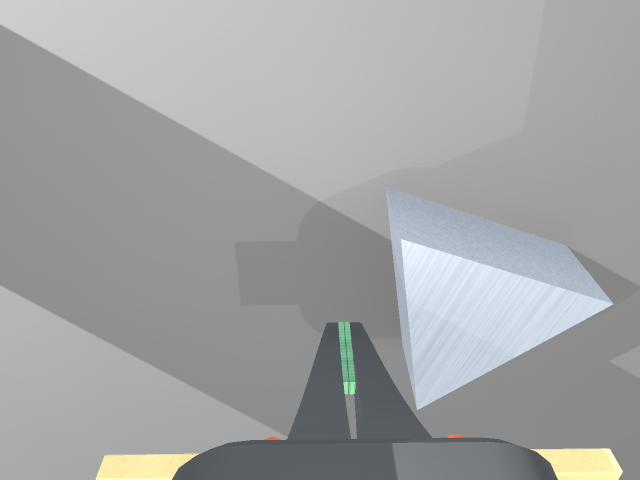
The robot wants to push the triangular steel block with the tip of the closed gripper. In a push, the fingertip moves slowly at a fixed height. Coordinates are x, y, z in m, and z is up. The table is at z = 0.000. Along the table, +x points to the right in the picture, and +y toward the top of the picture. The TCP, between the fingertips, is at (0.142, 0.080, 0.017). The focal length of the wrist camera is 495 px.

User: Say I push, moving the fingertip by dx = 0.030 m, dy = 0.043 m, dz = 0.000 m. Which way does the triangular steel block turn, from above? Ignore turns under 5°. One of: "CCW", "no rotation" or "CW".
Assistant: CW

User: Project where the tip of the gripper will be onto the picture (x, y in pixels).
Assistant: (462, 199)

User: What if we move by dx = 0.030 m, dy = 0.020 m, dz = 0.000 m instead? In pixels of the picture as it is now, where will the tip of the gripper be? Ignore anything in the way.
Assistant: (453, 273)
